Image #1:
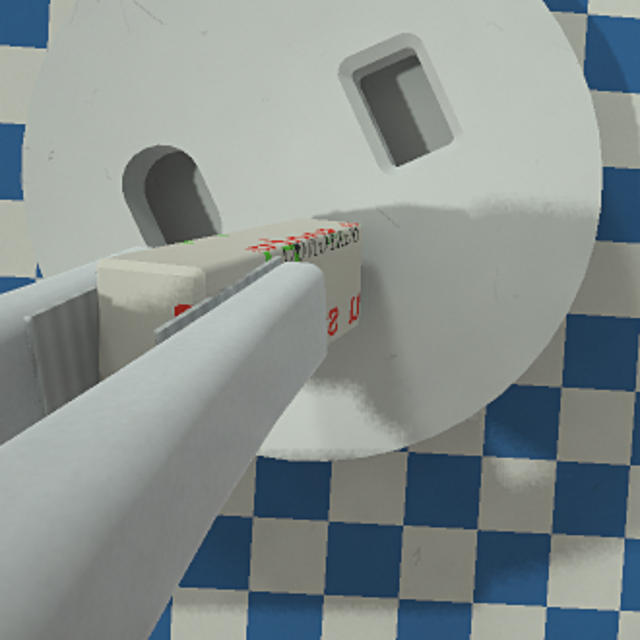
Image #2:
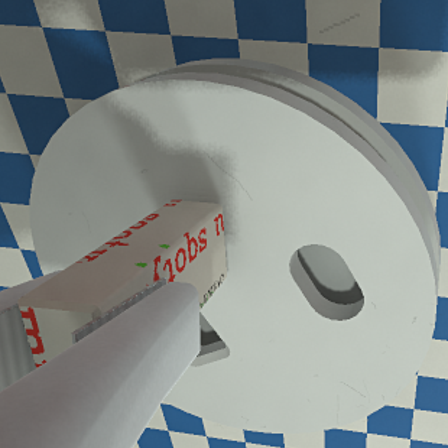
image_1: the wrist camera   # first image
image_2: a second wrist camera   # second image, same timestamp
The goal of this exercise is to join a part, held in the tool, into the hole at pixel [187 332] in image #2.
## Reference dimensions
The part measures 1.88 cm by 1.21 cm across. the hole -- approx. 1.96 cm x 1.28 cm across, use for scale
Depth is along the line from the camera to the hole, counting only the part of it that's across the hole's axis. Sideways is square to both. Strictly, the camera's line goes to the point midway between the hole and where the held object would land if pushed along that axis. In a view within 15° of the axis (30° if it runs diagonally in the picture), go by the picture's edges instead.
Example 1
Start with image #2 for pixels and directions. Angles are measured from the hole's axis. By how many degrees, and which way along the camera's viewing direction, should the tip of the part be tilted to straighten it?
9° toward the camera
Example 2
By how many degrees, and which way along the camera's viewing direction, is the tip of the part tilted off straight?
9° away from the camera
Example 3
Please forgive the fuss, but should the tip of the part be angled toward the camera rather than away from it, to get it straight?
Yes
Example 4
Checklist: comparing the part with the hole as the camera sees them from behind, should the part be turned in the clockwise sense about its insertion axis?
No
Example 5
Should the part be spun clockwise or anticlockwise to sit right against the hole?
anticlockwise
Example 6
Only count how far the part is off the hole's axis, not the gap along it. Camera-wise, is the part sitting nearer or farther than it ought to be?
nearer
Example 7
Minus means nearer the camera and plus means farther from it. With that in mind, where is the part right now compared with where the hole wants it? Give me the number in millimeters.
-31.1 mm
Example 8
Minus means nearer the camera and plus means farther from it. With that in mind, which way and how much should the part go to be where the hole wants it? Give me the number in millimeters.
+31.1 mm
